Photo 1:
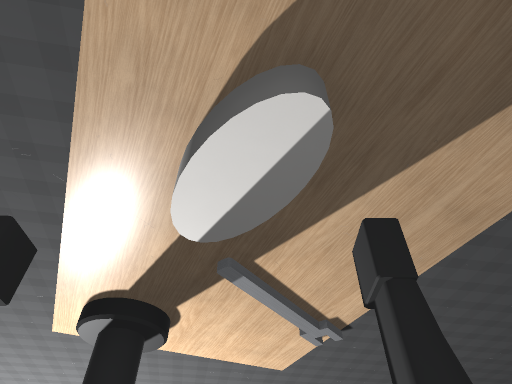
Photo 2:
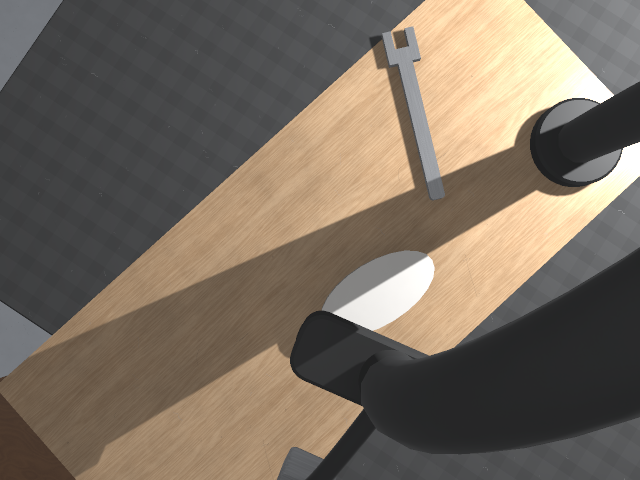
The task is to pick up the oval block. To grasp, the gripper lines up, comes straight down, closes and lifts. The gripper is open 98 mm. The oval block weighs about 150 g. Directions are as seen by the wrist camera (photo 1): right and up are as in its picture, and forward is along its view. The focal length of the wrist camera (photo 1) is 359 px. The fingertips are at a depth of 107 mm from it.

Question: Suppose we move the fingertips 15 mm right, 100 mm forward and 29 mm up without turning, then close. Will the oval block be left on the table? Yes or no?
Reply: No

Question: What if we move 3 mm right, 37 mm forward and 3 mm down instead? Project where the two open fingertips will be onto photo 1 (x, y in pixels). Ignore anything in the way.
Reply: (93, 230) and (338, 231)

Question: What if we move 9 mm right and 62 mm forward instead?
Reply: (130, 218) and (338, 219)

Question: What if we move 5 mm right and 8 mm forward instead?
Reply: (60, 230) and (366, 232)

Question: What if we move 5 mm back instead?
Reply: (16, 235) and (361, 238)

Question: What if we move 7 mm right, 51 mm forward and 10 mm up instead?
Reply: (116, 197) and (339, 199)

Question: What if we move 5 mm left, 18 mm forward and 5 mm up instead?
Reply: (45, 213) and (327, 215)
